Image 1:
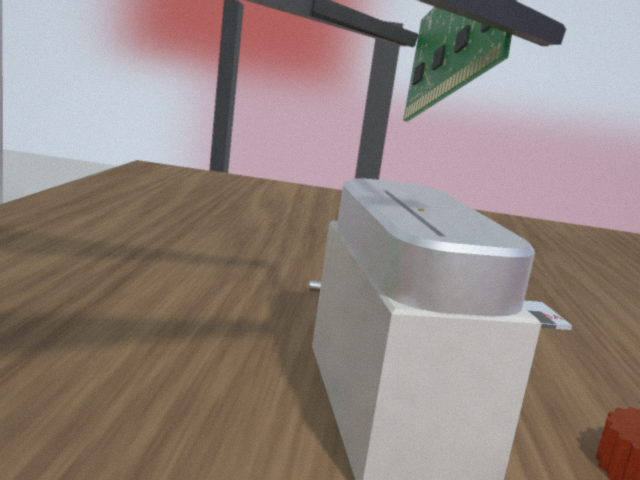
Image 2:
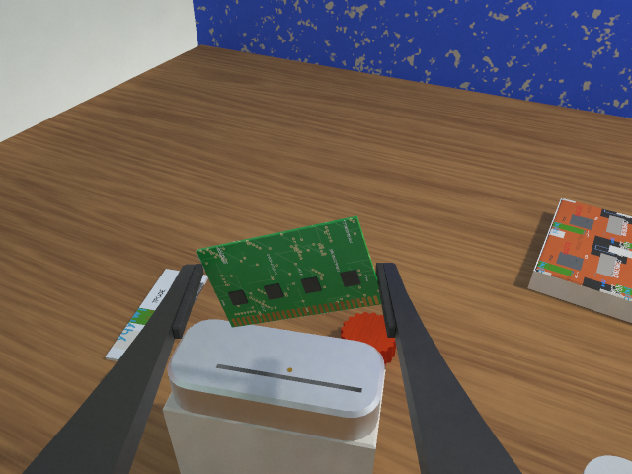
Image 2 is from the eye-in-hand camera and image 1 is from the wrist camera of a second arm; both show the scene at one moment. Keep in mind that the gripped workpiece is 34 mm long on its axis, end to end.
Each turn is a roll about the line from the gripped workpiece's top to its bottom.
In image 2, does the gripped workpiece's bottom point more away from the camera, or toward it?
away

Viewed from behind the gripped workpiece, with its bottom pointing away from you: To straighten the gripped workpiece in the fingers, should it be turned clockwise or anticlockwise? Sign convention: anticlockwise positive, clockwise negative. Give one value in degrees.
11

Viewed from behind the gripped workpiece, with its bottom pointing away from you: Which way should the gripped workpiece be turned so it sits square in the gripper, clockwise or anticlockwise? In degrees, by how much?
anticlockwise, 11°

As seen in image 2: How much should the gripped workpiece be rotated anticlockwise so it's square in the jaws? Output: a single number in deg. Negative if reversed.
11
